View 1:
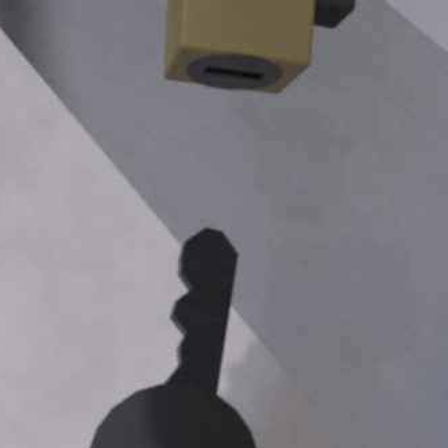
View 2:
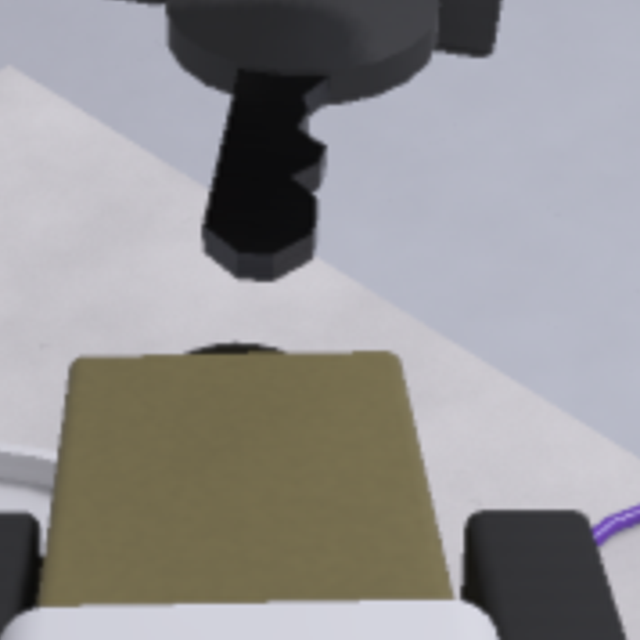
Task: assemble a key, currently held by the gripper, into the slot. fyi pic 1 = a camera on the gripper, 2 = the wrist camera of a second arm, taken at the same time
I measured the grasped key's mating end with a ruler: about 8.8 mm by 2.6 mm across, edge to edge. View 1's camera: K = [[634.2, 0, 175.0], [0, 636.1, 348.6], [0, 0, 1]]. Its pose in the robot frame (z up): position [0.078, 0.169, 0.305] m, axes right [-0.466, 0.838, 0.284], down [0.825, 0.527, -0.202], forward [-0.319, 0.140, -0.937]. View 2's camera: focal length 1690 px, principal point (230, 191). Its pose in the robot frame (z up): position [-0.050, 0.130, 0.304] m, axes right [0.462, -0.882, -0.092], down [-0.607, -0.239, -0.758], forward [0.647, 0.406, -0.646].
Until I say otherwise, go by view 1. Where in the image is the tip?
(211, 231)

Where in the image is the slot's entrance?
(233, 73)

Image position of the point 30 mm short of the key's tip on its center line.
(180, 424)

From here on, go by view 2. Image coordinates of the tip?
(255, 267)

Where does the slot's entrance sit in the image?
(236, 448)

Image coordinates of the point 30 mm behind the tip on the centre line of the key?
(294, 53)

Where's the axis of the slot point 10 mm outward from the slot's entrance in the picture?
(232, 367)

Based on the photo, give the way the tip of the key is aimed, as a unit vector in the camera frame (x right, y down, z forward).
[-0.13, 0.60, -0.79]

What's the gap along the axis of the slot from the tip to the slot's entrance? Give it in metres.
0.024 m

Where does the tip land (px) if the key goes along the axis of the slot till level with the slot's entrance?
(268, 444)

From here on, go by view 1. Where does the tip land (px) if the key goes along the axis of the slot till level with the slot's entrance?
(221, 71)

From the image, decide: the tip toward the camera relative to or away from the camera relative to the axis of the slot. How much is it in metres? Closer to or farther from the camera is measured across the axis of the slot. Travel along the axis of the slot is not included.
Toward, 0.001 m

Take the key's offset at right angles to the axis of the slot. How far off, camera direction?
1 mm too close to the camera.

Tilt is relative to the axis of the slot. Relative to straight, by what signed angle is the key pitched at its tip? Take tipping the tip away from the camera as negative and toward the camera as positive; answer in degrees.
-15°

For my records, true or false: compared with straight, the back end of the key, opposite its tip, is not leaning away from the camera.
True

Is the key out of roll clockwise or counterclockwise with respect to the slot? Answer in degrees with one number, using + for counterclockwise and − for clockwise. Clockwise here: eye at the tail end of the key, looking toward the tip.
+1

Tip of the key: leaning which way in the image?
Right

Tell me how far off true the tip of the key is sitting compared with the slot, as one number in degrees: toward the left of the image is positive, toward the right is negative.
-5°
